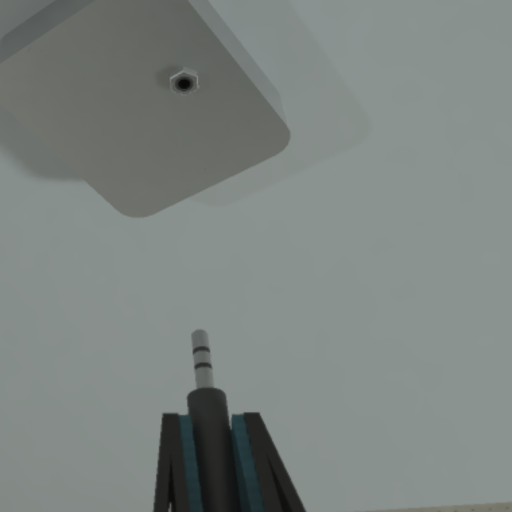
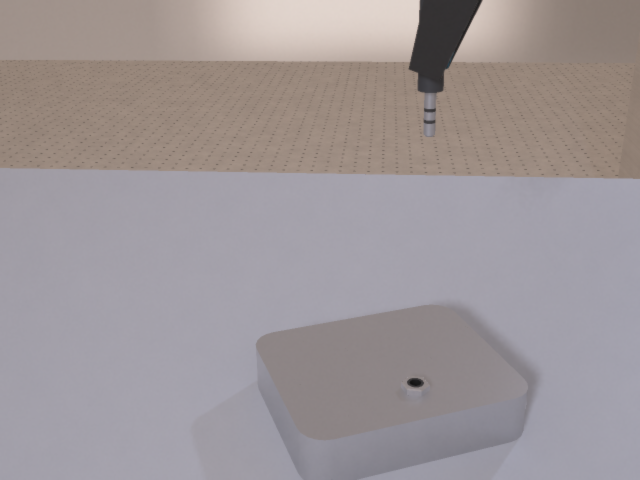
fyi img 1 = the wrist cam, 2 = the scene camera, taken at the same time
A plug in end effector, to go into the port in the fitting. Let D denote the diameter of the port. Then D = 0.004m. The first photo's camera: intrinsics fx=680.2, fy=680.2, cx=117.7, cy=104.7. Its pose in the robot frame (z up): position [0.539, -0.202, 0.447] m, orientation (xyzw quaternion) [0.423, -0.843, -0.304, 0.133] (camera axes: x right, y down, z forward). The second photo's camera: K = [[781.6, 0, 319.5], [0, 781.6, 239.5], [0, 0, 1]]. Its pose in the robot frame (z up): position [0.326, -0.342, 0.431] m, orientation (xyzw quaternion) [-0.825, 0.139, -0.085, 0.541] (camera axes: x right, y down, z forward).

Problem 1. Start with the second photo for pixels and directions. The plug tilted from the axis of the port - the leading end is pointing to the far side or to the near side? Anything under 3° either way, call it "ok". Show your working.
Leading end at x=429, y=135
10 mm back along its center line: x=430, y=103
If it were straight, that would be at x=430, y=102
The difference has a component of 0.3 px to the near side
At about 0.81 px/mm, that's 0.3 / 0.81 = 0.4 mm
Its rear end leans asin(0.4 / 10) = 2° that way, so its leading end points to the far side
Answer: ok
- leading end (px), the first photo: x=199, y=332
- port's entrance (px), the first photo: x=184, y=83
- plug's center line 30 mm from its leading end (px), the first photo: x=216, y=485
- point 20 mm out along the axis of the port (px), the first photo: x=187, y=125
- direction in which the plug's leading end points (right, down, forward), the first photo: [-0.01, -0.63, 0.77]
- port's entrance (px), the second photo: x=415, y=382
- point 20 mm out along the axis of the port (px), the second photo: x=417, y=332
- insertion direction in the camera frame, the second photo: [0.01, 0.92, 0.40]
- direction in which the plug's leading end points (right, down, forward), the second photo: [0.03, 0.90, 0.43]
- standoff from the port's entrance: 87.5 mm
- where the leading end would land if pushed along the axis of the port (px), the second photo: x=417, y=381
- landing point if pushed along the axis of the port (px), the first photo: x=182, y=82
